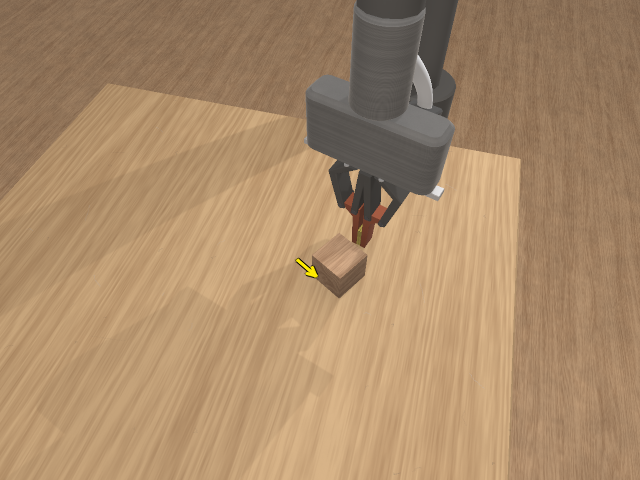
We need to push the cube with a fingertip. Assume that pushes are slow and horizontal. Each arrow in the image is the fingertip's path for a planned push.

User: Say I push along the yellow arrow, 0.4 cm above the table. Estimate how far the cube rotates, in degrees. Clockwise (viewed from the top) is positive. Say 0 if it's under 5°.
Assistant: -27
